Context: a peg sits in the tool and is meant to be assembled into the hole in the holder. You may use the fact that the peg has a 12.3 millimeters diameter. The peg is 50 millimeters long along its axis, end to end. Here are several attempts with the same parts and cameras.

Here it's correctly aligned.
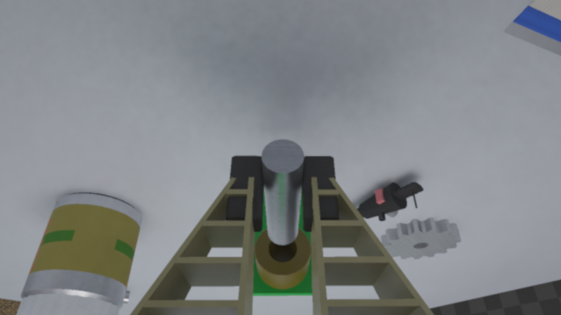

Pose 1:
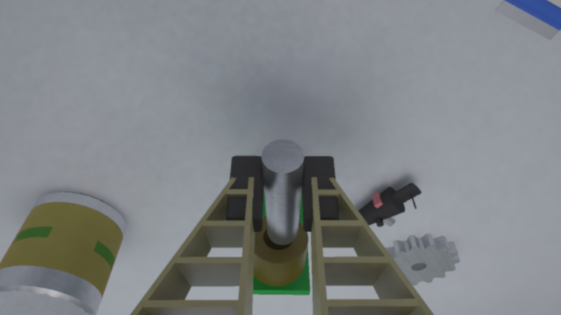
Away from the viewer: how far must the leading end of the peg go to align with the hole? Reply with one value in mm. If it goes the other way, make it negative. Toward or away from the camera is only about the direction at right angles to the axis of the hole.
0.9
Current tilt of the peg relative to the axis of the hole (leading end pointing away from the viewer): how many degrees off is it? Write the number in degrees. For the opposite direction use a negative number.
10.5
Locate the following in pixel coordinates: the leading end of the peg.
[282, 230]
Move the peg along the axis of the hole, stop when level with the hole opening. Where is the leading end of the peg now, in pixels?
[282, 238]

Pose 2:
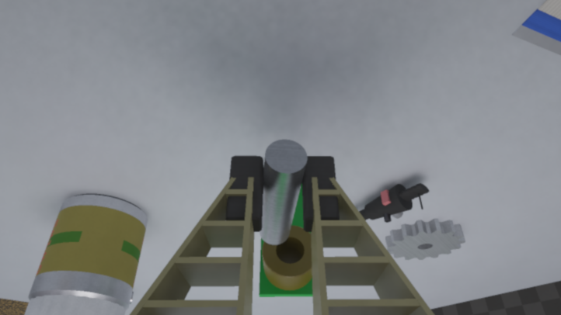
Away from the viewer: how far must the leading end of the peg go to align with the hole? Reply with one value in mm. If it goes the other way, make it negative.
-0.3
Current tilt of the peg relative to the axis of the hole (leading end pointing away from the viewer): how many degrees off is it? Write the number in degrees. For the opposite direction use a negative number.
0.1
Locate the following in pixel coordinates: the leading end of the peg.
[274, 230]
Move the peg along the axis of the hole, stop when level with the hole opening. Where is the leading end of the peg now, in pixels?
[275, 249]

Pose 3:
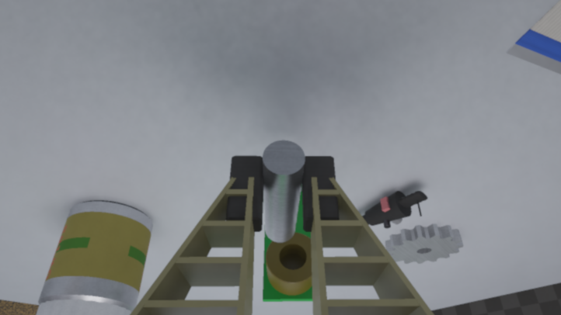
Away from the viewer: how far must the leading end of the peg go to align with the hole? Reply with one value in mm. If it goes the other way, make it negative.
-1.7
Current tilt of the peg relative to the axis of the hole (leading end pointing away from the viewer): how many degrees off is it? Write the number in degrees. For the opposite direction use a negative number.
1.7
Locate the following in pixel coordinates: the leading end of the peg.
[280, 228]
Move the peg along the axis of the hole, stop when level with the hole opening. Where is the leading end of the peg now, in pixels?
[280, 252]

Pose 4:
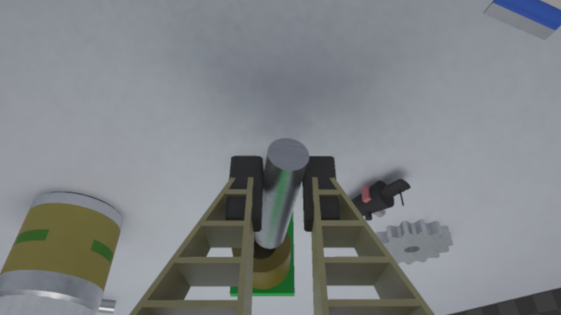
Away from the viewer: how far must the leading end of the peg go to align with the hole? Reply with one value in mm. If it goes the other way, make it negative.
1.2
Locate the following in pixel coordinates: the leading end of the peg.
[269, 234]
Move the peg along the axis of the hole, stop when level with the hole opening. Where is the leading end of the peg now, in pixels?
[270, 246]

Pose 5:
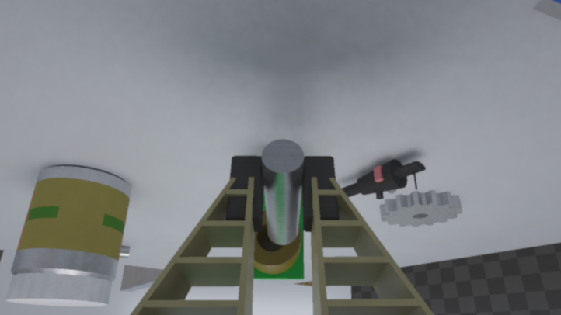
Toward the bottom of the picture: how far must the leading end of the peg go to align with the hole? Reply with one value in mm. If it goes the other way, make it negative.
0.1
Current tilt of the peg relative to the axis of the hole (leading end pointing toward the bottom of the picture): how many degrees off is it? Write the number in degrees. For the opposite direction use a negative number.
9.8
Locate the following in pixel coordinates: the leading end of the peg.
[282, 230]
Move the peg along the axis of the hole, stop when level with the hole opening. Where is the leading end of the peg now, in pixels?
[282, 236]
